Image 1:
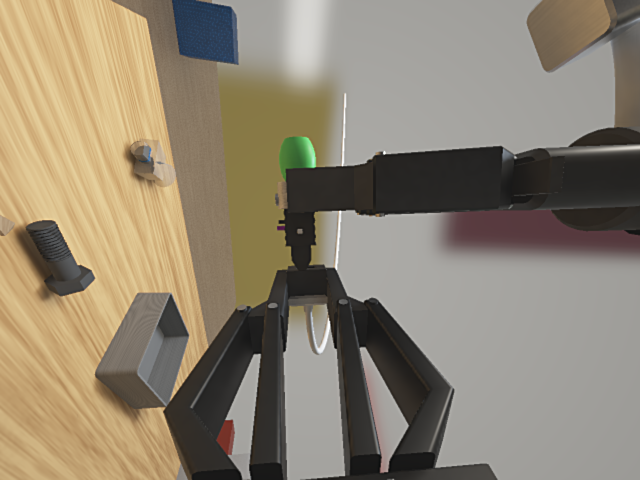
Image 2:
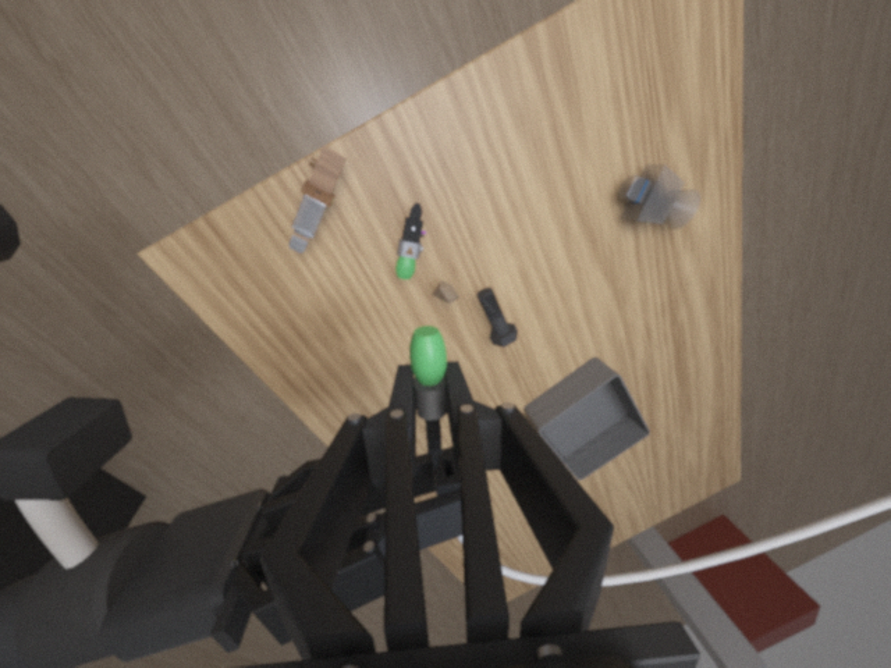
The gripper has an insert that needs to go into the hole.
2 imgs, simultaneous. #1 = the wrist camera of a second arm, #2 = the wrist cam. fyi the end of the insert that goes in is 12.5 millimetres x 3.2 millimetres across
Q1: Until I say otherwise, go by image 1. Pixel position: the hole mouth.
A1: [306, 267]
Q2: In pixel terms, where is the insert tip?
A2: [302, 269]
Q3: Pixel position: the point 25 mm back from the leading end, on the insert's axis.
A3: [300, 229]
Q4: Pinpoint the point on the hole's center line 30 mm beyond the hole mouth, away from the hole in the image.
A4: [304, 221]
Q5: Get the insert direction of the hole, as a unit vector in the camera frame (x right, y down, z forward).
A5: [0.04, 0.99, 0.14]
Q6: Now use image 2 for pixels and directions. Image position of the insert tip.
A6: [435, 465]
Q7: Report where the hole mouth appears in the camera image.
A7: [448, 467]
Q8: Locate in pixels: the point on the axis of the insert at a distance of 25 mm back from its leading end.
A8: [433, 426]
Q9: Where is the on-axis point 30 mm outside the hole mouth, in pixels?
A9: [446, 420]
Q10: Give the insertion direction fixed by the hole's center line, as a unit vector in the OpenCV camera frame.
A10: [0.05, 0.92, 0.38]
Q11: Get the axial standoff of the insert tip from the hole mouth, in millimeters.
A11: 0
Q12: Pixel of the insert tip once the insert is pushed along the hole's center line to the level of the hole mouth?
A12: [435, 465]
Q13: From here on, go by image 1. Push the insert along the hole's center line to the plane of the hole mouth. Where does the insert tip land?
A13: [302, 269]
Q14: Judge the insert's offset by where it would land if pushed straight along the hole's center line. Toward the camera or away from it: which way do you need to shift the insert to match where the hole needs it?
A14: Away
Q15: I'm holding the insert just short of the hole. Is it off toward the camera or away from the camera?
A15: It's off toward the camera.
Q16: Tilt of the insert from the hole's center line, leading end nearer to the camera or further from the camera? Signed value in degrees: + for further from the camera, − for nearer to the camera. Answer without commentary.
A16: +0.2
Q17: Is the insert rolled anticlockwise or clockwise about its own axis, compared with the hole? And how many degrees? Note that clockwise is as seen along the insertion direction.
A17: 3.0° clockwise
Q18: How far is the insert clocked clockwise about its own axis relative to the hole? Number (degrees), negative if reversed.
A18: +3.0
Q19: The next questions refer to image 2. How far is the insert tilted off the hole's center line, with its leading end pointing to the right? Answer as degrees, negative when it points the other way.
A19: +0.2
